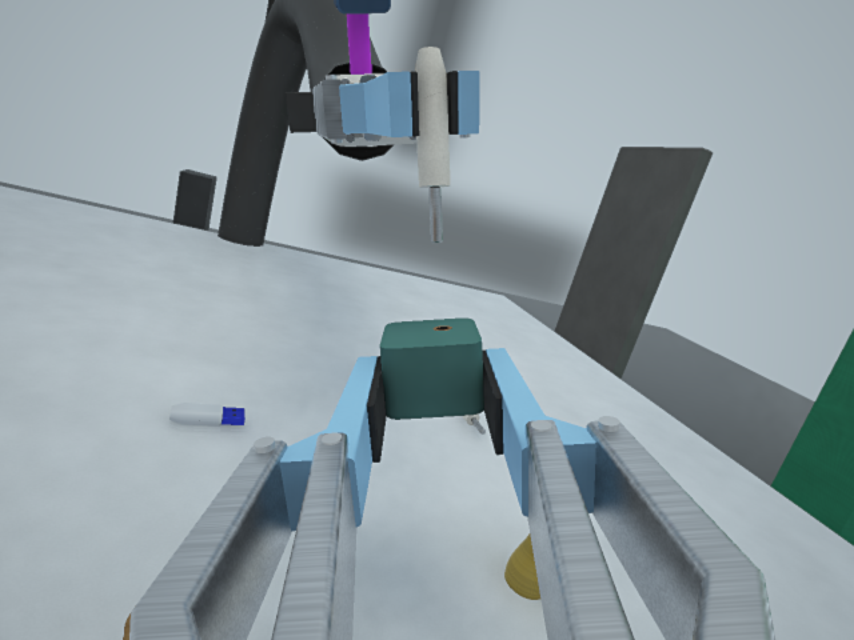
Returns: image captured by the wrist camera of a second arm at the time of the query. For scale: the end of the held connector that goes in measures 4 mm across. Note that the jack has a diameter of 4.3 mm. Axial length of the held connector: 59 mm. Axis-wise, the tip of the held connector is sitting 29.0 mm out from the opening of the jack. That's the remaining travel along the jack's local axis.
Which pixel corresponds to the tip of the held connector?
[437, 242]
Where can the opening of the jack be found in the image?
[442, 328]
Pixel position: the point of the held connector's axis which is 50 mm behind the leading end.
[430, 80]
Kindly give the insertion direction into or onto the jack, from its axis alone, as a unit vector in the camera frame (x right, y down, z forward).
[0.06, 0.97, 0.25]
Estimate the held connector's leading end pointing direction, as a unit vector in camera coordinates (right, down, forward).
[0.05, 0.98, 0.18]
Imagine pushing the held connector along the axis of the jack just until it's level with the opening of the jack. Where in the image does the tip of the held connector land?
[441, 327]
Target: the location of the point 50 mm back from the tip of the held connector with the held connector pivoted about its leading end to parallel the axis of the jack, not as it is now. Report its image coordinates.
[427, 77]
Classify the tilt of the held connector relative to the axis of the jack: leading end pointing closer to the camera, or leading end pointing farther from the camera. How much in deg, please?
closer, 4 degrees
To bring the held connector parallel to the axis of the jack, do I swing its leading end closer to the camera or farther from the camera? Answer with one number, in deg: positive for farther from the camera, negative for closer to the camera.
4
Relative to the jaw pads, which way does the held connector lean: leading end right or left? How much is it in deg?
left, 2 degrees
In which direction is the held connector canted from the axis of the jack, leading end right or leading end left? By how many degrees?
left, 1 degree
